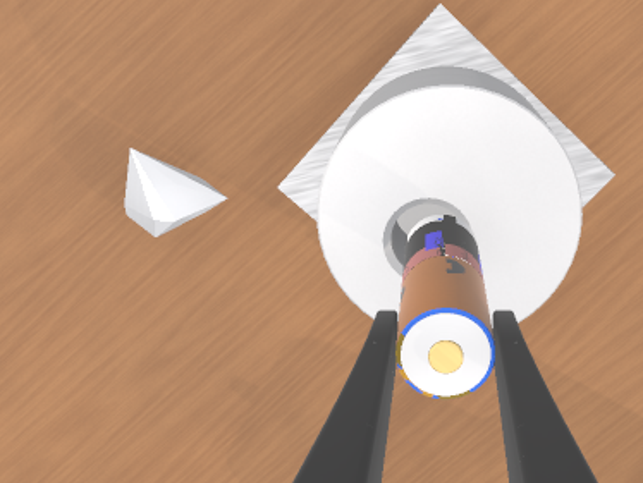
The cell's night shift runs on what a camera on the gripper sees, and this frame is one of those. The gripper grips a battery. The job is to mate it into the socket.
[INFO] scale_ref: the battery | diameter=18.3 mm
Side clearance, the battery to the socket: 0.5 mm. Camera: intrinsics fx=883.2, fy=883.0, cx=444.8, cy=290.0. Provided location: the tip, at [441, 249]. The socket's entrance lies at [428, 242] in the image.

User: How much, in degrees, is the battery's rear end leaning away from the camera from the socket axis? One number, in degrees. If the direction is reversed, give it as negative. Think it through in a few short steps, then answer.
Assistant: If it were straight, the battery would be seen about 17° from end-on
It's seen about 17° from end-on
Its rear end leans 17 - 17 = 0°
So: 0
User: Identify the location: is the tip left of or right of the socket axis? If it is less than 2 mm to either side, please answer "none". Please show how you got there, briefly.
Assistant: Tip at [441, 249], socket at [428, 242]
Gap along the axis ≈ 5.3 mm
Pushed straight in, it lands at [441, 243]
Its miss has a component of 12.9 px right
Scale that way ≈ 3.89 px/mm
Offset = 12.9 / 3.89 = 3.3 mm
So: right
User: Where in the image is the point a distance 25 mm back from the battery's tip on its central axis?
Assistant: [442, 282]
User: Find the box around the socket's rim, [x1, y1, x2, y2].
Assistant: [390, 205, 465, 277]
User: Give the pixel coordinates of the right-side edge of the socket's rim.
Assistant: [465, 241]
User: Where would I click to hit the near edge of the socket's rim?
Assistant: [427, 205]
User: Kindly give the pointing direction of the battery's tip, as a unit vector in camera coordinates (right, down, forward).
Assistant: [-0.02, -0.34, 0.94]
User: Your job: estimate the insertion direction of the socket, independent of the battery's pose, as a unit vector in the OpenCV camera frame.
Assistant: [-0.02, -0.34, 0.94]
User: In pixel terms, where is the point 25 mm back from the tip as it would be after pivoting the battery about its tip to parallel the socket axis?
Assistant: [443, 282]
